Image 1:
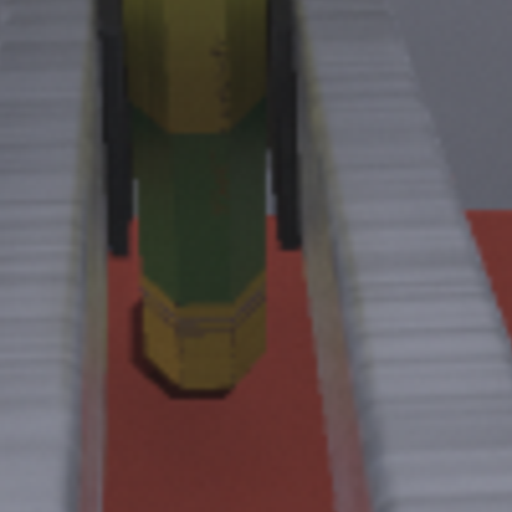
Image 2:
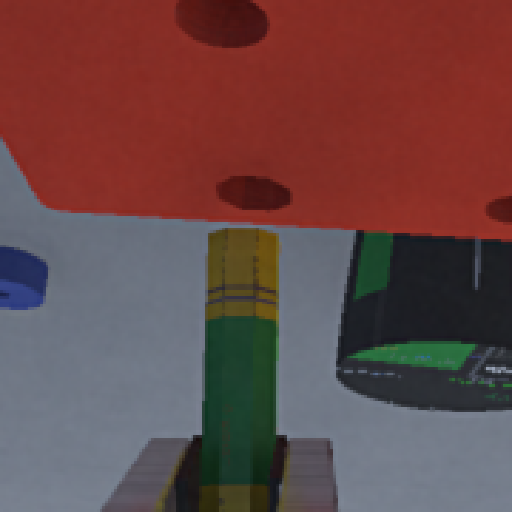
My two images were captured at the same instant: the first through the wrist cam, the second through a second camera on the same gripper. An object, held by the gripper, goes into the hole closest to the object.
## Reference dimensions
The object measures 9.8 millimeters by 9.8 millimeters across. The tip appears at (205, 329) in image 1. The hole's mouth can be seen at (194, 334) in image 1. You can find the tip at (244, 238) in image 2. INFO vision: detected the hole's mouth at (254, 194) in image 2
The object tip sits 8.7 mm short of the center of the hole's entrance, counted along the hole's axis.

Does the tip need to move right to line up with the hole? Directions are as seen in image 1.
no

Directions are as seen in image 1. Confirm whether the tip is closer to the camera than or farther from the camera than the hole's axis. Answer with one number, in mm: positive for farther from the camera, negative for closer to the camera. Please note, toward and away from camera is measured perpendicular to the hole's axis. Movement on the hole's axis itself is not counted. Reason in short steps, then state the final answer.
Image 1: tip at (205, 329), hole at (194, 334)
Image 2: tip at (244, 238), hole at (254, 194)
Let g be the gap along the axis, d the offset away from image 1's camera, and s the offset to the right in image 1
s ≈ 0.9 mm
In image 1 it looks 0.5 mm out along the axis: 0.4 g + 0.92 d - 0.01 s = 0.5
In image 2 it looks 6.3 mm out along the axis: 0.9 g + 0.44 d - 0.02 s = 6.3
Solving: g = 8.6 mm, d = -3.2 mm
Answer: -3.2

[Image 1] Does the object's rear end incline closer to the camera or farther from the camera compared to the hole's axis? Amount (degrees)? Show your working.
If it were straight, the object would be seen about 24° from end-on
It's seen about 29° from end-on
Its rear end leans 29 - 24 = 5° farther from the camera, so its tip points closer to the camera
Answer: 5° farther
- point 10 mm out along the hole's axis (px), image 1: (200, 281)
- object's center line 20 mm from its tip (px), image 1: (200, 190)
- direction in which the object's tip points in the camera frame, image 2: [0.00, -0.97, 0.23]
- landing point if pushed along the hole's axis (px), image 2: (250, 183)
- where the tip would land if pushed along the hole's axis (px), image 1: (199, 374)

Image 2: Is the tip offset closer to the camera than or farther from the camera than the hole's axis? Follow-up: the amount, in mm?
3.3 mm closer

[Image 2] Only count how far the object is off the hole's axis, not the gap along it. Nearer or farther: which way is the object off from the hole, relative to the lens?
Nearer
